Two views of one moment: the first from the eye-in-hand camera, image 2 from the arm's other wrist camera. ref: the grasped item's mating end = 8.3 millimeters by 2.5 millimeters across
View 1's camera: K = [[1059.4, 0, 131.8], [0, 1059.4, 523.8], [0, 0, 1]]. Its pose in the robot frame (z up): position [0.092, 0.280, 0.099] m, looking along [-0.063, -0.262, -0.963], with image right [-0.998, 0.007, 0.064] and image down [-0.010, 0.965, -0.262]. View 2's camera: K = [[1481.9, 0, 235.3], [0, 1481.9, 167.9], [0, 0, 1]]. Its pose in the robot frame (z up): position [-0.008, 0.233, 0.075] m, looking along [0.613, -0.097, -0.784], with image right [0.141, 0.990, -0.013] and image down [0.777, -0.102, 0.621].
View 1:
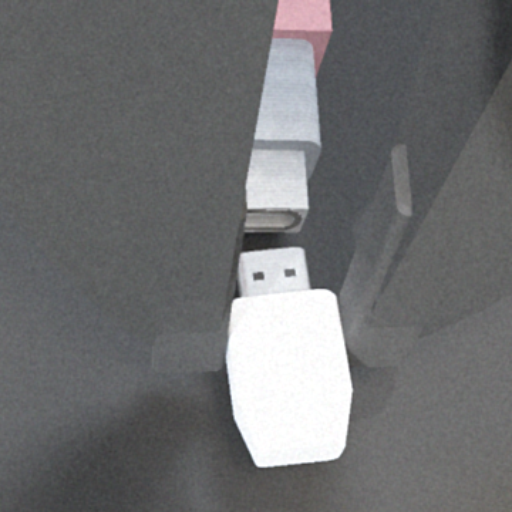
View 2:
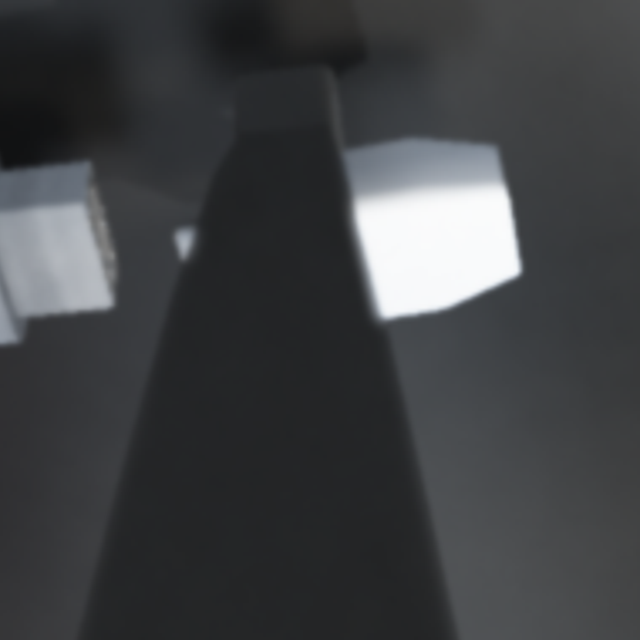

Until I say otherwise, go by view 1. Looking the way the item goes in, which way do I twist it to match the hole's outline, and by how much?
Clockwise, 5°

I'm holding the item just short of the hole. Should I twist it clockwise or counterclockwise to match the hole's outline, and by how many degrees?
Clockwise, 5 degrees.

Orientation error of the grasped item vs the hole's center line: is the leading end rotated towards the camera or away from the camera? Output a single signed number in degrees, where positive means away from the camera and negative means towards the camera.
-1

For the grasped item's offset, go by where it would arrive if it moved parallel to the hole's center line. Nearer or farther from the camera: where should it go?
farther

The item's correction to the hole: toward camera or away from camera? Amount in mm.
Away from camera, 5 mm.

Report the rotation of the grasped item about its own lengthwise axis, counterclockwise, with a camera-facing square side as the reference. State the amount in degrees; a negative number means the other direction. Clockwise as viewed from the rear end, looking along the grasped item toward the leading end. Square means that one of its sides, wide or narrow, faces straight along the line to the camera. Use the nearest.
-10

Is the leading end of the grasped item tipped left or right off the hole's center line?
left

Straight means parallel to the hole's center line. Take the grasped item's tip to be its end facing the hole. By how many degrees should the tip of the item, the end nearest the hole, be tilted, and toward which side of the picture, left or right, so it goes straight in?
5° to the right

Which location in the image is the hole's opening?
(258, 219)

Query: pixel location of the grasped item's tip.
(269, 254)

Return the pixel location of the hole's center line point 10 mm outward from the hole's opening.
(263, 293)

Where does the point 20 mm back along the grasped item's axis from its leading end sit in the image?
(293, 413)

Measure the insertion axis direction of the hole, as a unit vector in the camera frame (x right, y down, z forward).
[-0.02, -0.97, 0.26]

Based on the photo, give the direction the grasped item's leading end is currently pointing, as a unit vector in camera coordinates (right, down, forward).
[-0.10, -0.96, 0.26]

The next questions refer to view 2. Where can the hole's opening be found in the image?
(101, 235)

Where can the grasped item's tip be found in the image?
(188, 264)

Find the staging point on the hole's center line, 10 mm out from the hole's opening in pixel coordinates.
(223, 221)

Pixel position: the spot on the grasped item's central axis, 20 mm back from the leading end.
(442, 221)

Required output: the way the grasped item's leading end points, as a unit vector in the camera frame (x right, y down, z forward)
[-0.97, 0.18, 0.16]

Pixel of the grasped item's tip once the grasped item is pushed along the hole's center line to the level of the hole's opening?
(96, 274)

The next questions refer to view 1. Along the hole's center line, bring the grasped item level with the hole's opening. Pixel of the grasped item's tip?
(265, 198)

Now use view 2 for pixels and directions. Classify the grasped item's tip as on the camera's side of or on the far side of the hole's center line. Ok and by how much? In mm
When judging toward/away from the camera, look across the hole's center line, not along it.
camera's side, 4 mm

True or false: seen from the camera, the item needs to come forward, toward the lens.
False
